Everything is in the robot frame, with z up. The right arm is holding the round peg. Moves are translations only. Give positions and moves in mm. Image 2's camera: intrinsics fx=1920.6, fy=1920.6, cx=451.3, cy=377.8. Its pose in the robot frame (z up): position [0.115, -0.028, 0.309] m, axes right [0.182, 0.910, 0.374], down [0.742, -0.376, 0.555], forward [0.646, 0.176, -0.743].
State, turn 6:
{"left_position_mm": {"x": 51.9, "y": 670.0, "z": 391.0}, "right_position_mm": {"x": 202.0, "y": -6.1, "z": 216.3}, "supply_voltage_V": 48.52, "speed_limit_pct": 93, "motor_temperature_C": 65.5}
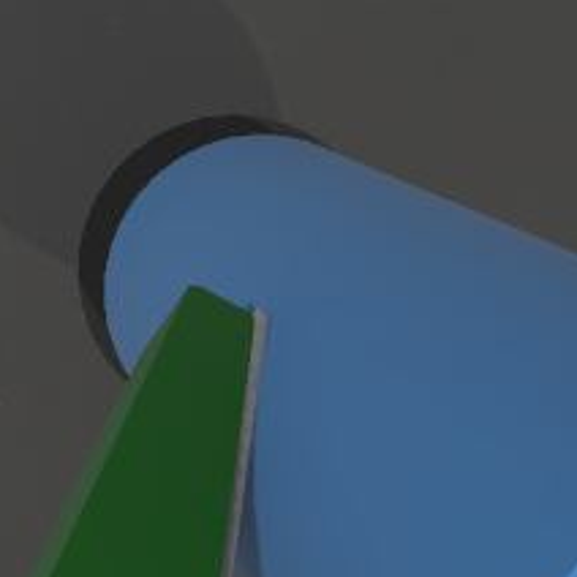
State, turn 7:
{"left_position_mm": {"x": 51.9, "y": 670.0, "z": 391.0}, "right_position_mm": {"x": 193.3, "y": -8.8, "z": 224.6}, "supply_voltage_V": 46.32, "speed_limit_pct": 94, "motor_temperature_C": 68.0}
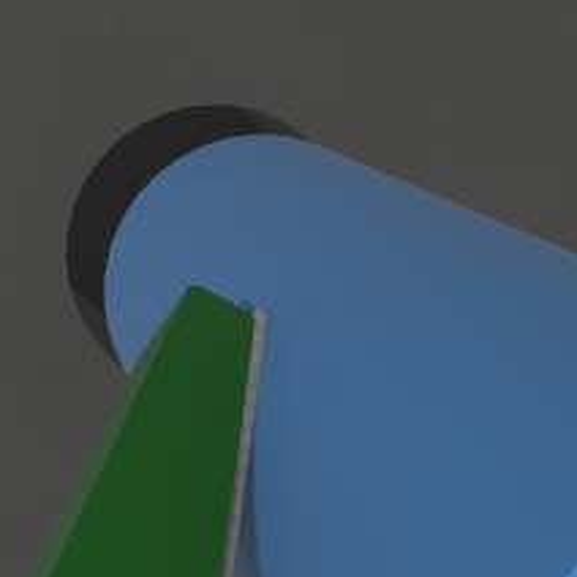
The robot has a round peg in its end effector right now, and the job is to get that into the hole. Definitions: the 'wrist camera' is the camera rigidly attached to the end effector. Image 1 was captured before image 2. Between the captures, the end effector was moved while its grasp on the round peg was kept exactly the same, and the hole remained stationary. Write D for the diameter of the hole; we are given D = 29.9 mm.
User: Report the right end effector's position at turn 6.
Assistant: {"x": 202.0, "y": -6.1, "z": 216.3}
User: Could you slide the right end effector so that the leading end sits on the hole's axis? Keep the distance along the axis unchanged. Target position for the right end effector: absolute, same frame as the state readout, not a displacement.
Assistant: {"x": 191.6, "y": -10.0, "z": 223.8}
